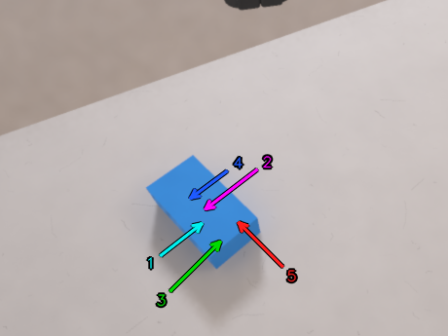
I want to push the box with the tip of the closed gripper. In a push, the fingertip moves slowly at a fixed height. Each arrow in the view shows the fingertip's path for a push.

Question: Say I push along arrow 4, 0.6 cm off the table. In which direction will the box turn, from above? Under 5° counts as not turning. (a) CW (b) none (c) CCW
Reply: c
